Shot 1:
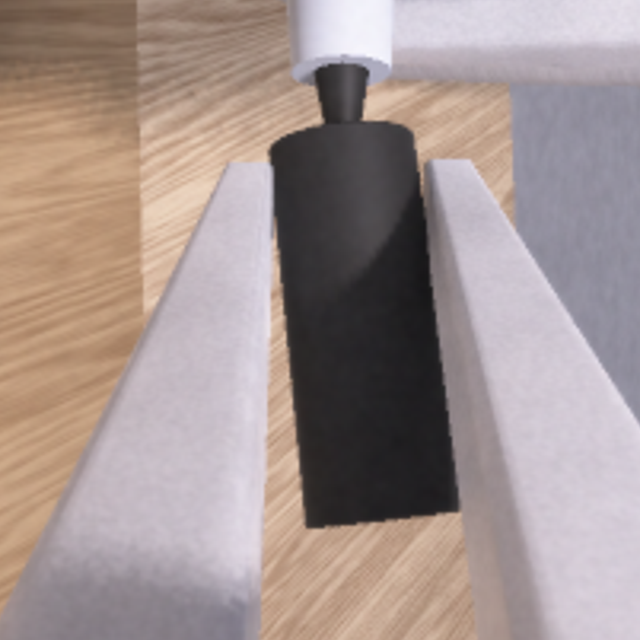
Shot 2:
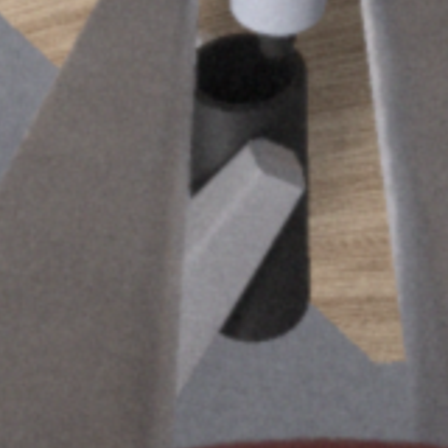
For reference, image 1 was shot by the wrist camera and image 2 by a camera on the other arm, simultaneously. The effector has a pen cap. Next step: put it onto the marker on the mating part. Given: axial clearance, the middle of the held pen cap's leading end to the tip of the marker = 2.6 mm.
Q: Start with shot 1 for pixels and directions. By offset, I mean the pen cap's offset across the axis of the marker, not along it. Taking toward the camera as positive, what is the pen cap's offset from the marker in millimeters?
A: 5 mm

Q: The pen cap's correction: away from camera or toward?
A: Away from the camera.

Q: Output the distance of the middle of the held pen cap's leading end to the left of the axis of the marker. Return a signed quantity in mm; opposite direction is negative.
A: 0

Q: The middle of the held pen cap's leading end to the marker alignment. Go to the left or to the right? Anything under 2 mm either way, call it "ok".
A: ok

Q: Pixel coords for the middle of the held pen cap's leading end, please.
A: [341, 142]

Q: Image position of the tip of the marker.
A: [342, 135]

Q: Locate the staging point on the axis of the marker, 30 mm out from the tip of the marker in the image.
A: [347, 351]

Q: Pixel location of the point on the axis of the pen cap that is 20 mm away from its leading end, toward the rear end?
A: [358, 289]

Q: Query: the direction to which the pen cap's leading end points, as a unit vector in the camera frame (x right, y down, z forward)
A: [-0.11, -0.95, 0.31]

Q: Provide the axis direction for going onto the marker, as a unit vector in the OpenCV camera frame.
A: [-0.02, -0.95, 0.31]

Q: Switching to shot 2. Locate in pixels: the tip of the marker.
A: [277, 50]

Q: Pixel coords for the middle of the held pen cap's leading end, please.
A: [243, 69]

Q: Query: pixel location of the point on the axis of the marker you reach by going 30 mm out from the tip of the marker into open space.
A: [275, 185]

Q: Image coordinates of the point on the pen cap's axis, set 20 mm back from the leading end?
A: [248, 168]

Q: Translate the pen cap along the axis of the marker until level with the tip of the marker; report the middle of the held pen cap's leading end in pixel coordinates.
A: [243, 56]

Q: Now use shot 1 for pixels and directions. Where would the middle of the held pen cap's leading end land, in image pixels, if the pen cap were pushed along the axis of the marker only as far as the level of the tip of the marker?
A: [340, 124]

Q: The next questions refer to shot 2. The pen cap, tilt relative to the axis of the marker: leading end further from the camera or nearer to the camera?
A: Further

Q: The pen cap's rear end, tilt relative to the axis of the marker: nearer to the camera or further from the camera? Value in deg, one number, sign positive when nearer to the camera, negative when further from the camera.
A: 4.9
